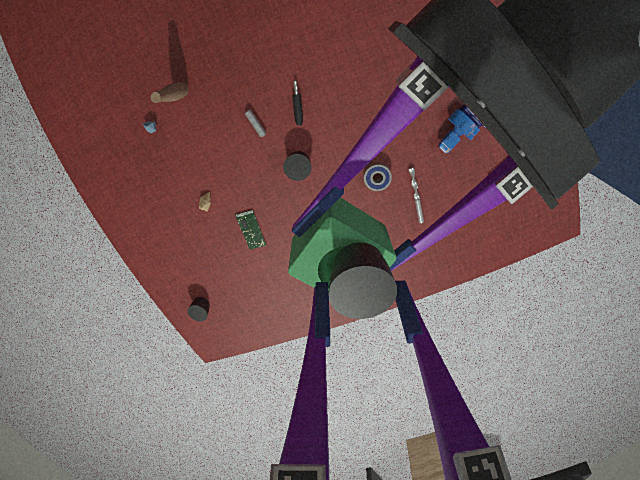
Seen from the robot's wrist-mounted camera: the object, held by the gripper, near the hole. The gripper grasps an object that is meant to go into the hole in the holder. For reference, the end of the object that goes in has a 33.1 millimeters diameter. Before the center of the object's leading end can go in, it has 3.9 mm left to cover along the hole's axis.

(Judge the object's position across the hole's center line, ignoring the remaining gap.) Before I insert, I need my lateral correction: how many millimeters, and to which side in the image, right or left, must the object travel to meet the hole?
7.8 mm, left
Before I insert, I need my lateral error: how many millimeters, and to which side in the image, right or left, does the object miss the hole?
7.8 mm, right
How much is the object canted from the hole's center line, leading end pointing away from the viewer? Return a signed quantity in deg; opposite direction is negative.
-1
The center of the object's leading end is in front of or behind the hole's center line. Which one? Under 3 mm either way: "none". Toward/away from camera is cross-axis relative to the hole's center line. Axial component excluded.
in front
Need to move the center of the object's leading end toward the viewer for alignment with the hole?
no
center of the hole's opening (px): [346, 270]
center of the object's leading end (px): [358, 263]
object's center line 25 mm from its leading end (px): [362, 291]
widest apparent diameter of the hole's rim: 57 px
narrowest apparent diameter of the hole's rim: 46 px
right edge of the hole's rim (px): [374, 266]
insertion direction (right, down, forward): [-0.01, -0.51, 0.86]
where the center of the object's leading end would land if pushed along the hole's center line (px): [358, 259]
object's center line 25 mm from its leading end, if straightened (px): [363, 291]
